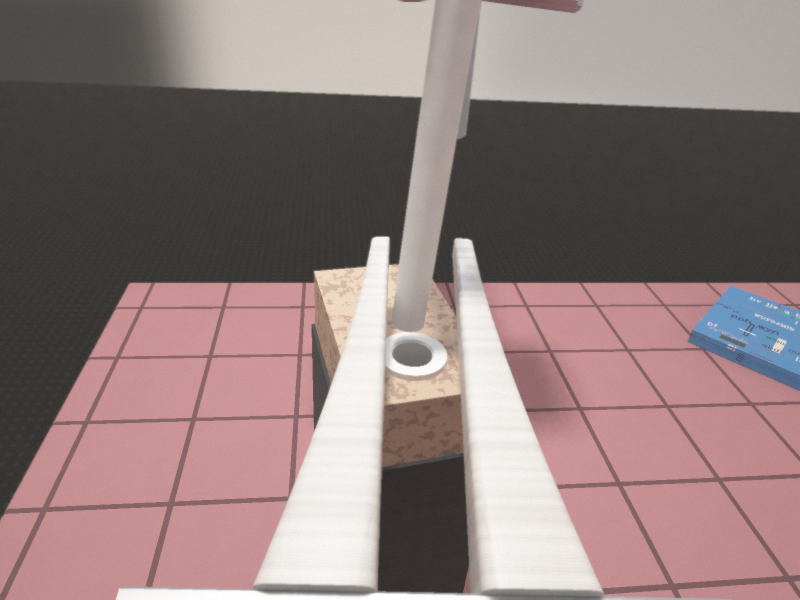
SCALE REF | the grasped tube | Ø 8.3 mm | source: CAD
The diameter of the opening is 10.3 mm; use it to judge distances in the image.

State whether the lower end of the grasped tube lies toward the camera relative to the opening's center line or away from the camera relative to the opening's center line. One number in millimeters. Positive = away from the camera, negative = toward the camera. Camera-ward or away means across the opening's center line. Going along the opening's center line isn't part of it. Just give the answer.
3
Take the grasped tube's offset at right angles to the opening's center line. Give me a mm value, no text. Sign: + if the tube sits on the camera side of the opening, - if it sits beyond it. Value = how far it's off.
-3
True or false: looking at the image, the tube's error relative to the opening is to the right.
False
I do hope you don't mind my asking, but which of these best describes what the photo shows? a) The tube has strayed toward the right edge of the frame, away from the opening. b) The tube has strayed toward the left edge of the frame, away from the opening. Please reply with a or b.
b
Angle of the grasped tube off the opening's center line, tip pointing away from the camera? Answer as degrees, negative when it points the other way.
-0.4
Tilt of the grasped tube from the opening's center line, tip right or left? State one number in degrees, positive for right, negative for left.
-3.2
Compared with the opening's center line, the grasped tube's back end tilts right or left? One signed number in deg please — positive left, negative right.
-3.2
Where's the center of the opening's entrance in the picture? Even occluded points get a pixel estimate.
[412, 352]
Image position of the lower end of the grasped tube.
[407, 322]
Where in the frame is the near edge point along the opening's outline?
[411, 365]
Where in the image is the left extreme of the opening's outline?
[392, 350]
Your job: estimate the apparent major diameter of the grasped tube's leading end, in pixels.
33 px
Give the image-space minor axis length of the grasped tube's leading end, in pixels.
18 px
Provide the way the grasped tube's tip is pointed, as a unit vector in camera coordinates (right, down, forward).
[-0.12, 0.83, 0.54]
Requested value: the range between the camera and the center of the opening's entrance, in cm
14.8 cm
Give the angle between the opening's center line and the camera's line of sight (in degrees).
52.4°
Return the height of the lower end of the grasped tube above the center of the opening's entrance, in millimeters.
7 mm
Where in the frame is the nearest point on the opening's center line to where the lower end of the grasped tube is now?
[414, 330]
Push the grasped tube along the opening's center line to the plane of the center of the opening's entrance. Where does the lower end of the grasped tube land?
[405, 344]
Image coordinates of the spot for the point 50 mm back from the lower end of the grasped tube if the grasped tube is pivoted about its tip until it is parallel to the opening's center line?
[425, 123]
